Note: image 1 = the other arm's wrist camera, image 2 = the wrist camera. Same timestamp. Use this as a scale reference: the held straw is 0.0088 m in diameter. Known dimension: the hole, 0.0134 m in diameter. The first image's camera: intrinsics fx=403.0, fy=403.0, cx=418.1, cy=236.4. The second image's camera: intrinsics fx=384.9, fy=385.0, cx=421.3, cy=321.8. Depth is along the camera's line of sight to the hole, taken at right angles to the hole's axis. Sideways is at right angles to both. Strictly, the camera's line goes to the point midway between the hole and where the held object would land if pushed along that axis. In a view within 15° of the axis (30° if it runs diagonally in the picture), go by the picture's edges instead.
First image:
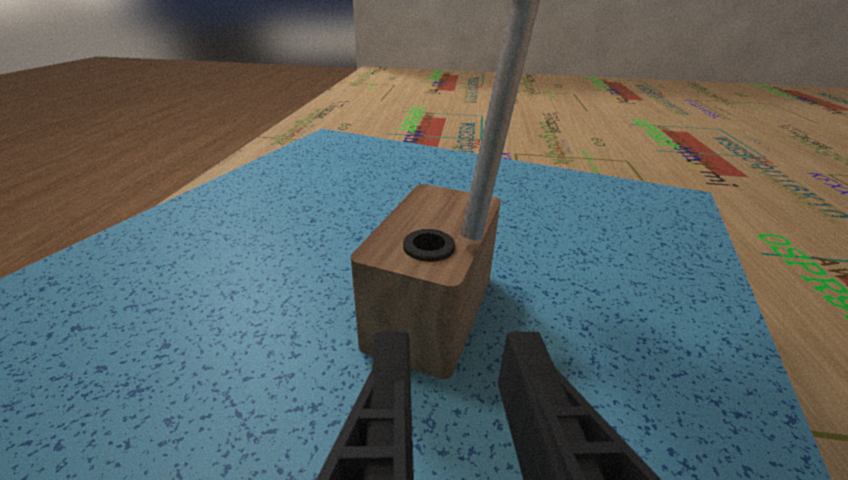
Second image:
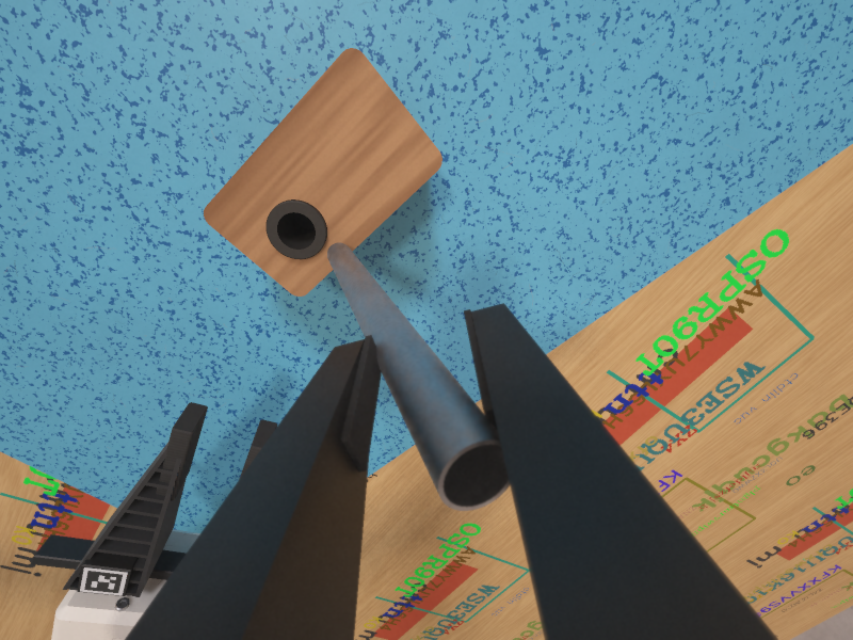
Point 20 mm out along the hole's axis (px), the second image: (284, 247)
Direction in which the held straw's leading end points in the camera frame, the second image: [-0.31, -0.35, 0.88]
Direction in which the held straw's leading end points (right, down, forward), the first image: [-0.17, 0.92, 0.36]
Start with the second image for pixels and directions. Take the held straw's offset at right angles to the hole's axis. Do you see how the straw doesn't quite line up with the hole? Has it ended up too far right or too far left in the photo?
It's ended up too far right.
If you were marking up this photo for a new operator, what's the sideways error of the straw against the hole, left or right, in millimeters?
Right, 16.8 mm
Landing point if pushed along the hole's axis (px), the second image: (340, 251)
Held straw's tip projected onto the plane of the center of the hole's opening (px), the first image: (470, 243)
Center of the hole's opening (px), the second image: (296, 231)
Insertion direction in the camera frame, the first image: [-0.02, 0.85, 0.53]
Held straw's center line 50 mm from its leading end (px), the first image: (501, 107)
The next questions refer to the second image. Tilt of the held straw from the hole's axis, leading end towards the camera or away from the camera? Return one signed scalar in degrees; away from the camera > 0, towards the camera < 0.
11
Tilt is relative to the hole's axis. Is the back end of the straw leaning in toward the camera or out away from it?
toward
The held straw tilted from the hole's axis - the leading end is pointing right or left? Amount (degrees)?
Left, 8°
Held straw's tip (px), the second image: (339, 254)
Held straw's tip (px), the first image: (471, 235)
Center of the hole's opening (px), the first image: (429, 241)
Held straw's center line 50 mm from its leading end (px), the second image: (363, 293)
